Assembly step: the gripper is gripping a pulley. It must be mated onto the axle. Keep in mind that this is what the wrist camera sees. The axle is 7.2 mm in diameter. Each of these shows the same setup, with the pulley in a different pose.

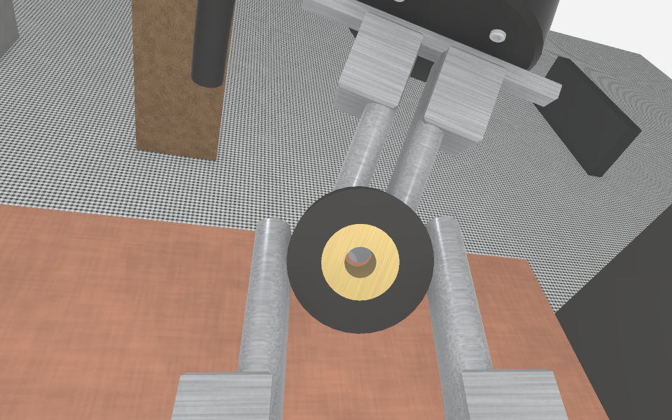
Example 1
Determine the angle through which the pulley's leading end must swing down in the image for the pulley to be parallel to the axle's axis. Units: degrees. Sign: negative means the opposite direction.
0
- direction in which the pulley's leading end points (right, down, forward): [0.00, -0.11, 0.99]

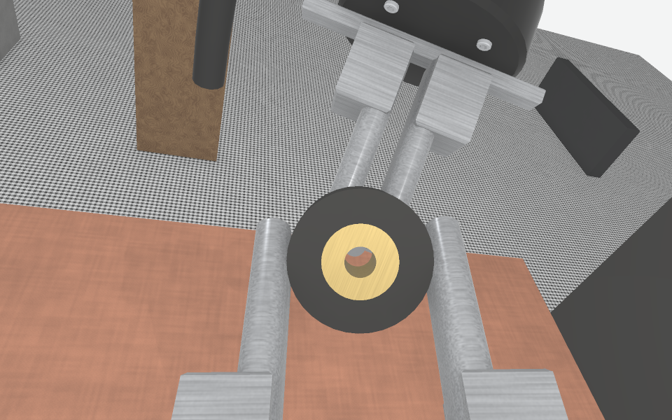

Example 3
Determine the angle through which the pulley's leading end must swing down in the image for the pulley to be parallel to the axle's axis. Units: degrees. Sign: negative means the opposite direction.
0
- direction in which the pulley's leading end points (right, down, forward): [0.00, -0.10, 0.99]

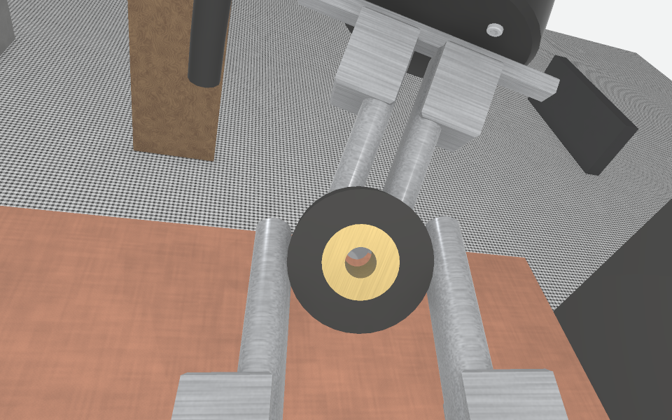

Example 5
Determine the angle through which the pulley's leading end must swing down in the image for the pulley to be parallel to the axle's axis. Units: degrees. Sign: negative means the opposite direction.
0
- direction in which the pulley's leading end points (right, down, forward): [-0.02, -0.11, 0.99]

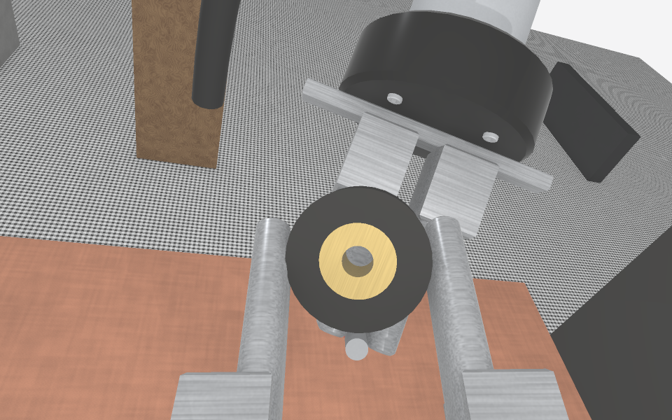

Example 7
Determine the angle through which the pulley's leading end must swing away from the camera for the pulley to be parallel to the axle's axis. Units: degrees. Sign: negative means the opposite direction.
-2
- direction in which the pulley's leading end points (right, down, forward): [0.11, -0.09, 0.99]

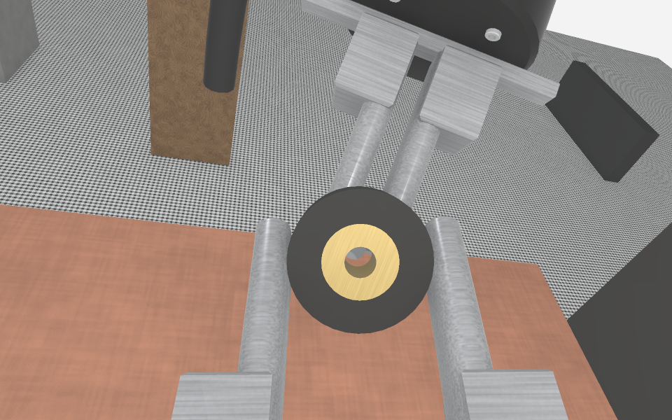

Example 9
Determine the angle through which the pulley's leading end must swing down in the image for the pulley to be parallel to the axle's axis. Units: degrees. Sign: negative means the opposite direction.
+1
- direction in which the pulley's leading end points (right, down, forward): [0.00, -0.11, 0.99]

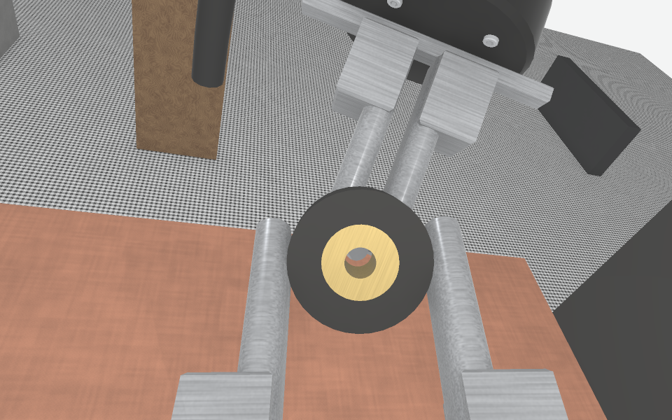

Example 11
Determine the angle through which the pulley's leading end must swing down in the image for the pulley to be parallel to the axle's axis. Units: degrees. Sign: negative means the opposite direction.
0
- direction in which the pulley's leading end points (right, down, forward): [0.00, -0.12, 0.99]

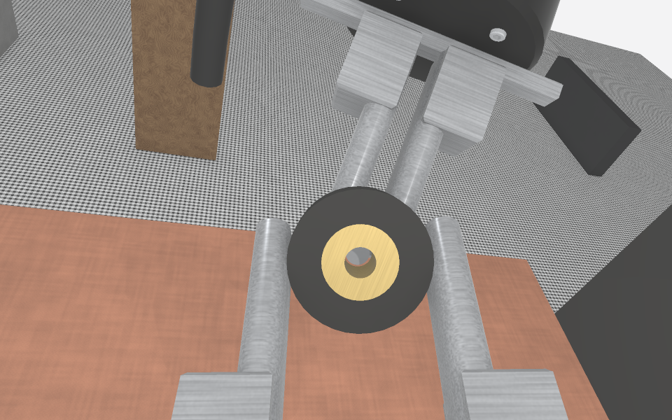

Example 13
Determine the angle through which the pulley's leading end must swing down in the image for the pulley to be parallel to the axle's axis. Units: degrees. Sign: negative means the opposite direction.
0
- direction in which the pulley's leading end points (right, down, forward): [0.00, -0.11, 0.99]

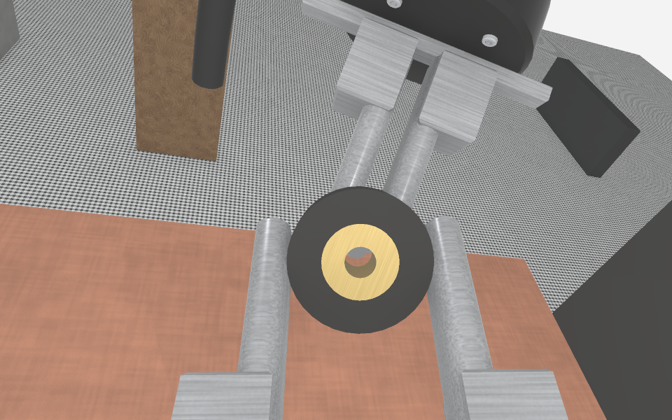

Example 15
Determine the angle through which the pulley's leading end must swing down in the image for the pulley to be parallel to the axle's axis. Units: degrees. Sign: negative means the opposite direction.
0
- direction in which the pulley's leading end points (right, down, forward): [0.00, -0.11, 0.99]
